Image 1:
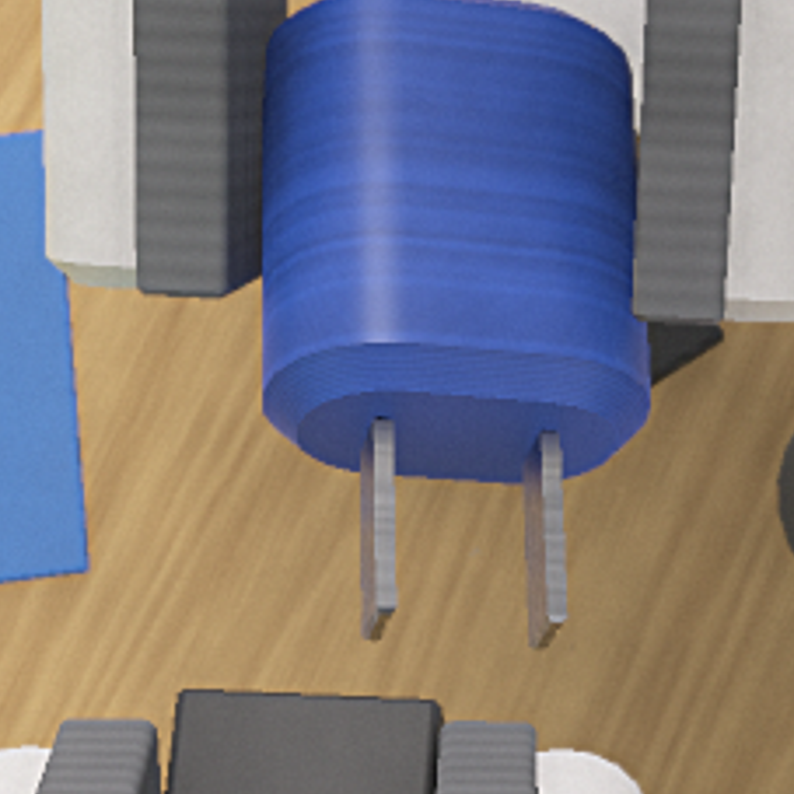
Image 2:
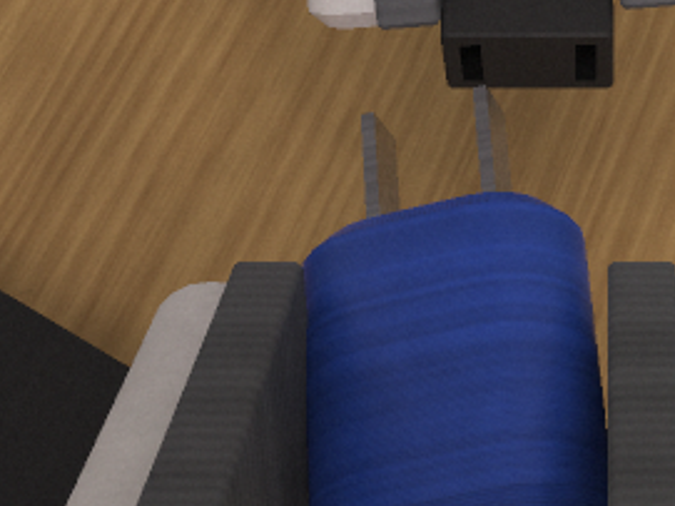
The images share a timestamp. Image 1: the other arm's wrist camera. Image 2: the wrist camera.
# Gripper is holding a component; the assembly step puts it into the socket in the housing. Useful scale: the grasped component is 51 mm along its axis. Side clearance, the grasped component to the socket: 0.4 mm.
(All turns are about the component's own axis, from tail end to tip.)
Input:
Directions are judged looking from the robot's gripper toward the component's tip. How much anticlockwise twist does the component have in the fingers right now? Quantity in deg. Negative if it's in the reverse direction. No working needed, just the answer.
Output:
16
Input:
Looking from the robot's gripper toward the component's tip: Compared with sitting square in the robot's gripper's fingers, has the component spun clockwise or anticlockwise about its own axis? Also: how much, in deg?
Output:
16° anticlockwise
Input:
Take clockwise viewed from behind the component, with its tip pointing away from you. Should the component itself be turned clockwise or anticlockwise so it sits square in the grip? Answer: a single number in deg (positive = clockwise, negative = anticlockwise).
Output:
16
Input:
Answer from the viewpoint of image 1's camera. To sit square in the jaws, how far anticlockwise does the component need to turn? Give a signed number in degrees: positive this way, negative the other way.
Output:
16
